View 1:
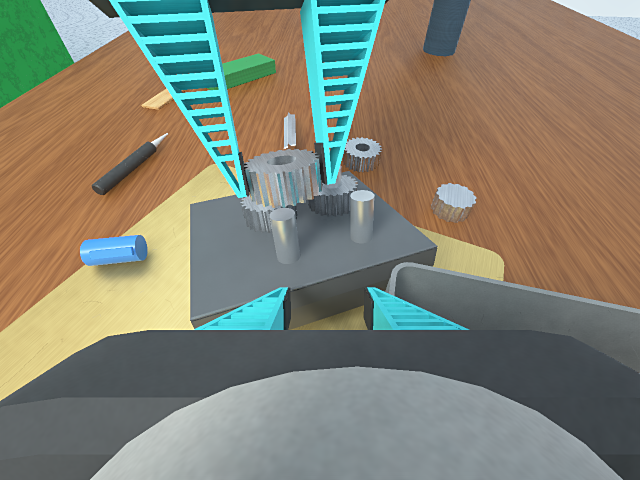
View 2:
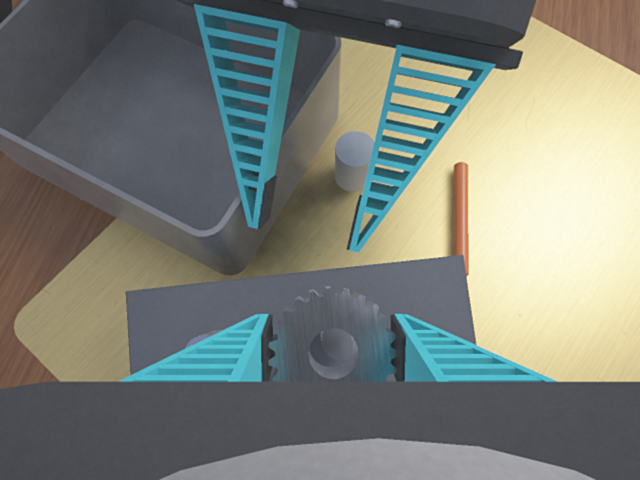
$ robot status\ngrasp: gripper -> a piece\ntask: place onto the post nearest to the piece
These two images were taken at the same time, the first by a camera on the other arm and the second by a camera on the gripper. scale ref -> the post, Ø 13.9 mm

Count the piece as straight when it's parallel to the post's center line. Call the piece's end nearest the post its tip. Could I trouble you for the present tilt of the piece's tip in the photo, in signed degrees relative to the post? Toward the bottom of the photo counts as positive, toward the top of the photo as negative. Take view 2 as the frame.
-3.2°

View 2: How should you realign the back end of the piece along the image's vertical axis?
Tilt it up

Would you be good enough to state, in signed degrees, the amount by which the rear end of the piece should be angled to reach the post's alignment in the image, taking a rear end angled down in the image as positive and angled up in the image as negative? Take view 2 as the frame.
-3.2°

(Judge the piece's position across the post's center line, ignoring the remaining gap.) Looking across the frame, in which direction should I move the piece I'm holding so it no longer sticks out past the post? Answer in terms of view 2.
To the right.
